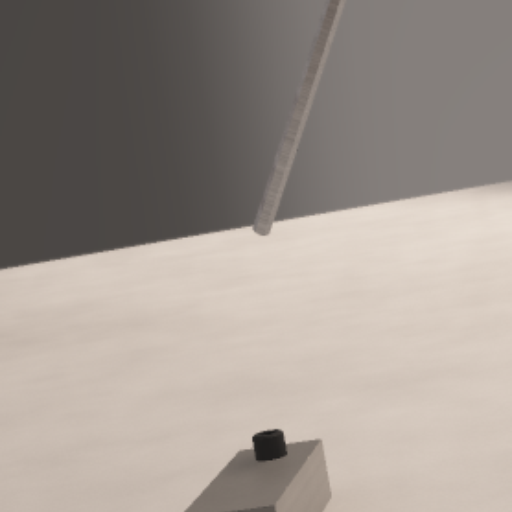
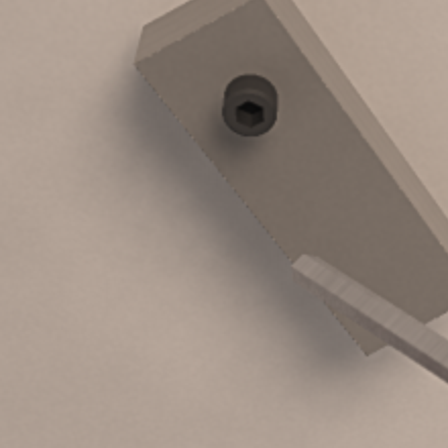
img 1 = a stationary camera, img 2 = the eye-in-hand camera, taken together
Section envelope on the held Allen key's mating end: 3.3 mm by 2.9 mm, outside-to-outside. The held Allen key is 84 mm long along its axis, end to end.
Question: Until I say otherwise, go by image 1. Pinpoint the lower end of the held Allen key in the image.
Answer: (260,232)
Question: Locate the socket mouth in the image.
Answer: (267,433)
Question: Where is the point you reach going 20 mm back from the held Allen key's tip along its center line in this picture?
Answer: (289,142)
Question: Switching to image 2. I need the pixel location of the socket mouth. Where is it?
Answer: (249,114)
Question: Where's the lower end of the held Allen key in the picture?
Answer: (304,268)
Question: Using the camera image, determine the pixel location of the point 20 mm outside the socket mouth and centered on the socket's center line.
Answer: (243,188)
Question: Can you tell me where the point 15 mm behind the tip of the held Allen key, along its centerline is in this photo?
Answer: (396,328)
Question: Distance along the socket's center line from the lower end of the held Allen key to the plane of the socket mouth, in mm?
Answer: 40.7 mm
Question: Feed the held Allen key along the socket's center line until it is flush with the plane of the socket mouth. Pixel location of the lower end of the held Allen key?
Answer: (305,103)
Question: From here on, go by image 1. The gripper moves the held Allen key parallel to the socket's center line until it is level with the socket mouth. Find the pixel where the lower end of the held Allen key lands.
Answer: (296,431)
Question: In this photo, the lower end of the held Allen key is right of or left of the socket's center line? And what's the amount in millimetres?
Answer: right, 5.5 mm
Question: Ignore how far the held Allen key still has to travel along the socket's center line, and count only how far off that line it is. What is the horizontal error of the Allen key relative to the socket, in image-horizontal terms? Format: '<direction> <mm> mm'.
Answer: right 5.5 mm
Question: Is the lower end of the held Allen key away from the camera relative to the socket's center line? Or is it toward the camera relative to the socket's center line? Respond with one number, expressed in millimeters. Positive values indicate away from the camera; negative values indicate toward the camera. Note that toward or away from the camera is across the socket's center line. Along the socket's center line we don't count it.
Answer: -3.5
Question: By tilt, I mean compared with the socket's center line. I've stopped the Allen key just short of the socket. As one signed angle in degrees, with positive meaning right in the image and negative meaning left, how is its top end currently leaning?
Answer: 23.9°
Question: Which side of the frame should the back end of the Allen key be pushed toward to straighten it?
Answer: Left
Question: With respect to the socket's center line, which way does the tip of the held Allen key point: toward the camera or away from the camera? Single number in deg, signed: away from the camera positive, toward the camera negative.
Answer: 24.0
